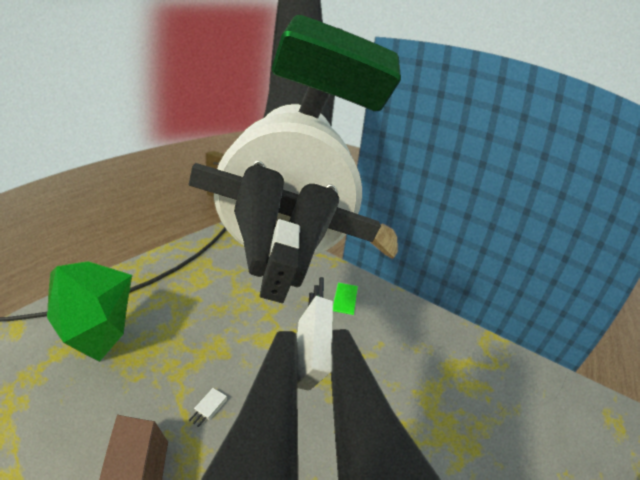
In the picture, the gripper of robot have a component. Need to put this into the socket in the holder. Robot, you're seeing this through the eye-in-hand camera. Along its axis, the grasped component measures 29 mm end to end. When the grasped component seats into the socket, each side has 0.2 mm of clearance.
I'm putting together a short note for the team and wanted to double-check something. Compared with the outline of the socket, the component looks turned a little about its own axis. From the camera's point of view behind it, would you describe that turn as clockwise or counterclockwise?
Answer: Clockwise
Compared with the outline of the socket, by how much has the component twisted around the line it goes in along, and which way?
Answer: Clockwise, 4°.
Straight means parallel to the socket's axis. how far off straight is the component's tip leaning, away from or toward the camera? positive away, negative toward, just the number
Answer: -8°
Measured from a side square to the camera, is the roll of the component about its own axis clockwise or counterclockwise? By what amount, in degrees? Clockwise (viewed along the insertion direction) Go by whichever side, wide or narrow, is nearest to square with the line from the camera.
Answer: 22 deg clockwise
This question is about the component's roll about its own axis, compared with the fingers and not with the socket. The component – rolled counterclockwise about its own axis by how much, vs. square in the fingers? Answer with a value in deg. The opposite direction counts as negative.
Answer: -25
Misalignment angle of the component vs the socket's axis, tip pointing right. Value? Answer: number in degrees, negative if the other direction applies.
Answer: 4
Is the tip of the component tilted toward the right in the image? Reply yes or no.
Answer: yes
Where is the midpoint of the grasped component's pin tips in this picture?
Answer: (316, 286)
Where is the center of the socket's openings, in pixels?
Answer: (277, 283)
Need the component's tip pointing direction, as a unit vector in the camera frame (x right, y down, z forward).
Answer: [0.03, -0.62, 0.78]
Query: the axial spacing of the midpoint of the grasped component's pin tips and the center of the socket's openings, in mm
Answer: 1
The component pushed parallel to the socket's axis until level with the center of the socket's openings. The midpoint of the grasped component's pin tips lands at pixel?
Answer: (316, 283)
